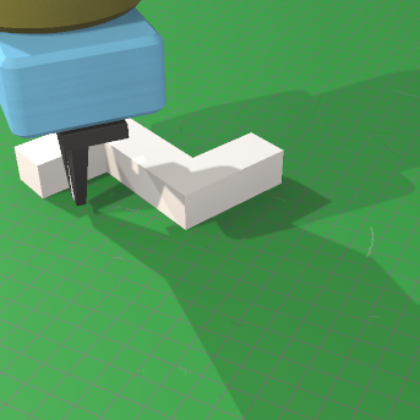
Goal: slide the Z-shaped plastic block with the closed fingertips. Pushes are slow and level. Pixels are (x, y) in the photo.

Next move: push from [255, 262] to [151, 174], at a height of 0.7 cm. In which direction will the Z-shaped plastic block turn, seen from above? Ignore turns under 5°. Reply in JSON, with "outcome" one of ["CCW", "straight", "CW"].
{"outcome": "straight"}
